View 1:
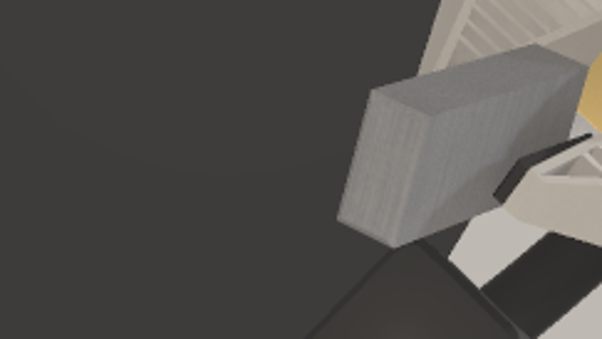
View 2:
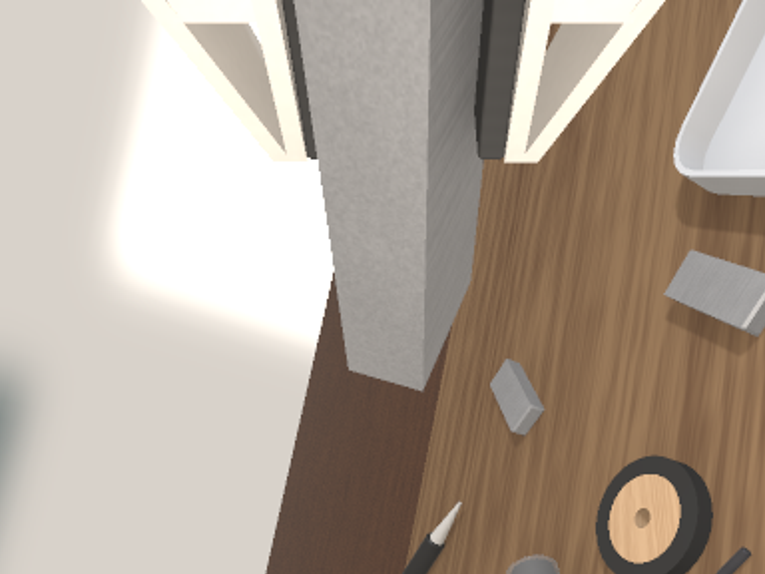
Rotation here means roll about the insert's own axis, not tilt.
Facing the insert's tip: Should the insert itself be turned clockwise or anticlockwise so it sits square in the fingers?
Clockwise
